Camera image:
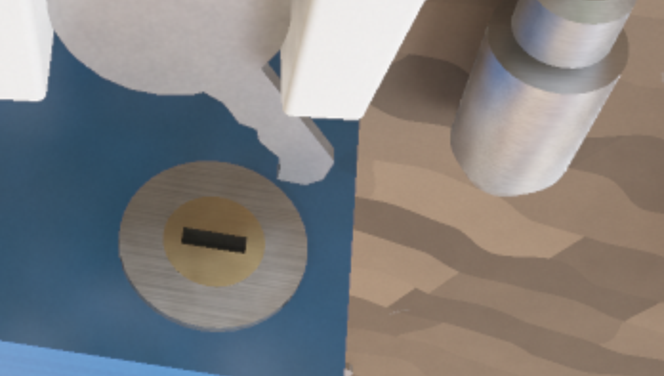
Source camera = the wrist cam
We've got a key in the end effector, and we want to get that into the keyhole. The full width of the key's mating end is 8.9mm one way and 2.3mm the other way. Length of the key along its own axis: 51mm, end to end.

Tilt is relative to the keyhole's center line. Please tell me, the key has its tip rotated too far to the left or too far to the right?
Too far to the right.

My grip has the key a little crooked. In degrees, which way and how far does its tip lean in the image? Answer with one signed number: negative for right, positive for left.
-36.5°

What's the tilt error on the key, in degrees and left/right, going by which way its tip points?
36.5° right

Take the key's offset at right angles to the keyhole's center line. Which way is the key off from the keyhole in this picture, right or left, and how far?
Right, 10.9 mm

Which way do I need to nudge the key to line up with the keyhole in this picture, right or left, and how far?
Left, 10.9 mm

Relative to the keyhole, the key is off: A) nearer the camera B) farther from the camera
B

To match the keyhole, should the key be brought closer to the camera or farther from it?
Closer

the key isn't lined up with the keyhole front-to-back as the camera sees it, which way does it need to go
forward, toward the camera

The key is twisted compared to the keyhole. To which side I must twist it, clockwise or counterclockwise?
Clockwise

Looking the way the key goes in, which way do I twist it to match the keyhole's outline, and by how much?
Clockwise, 6.0°
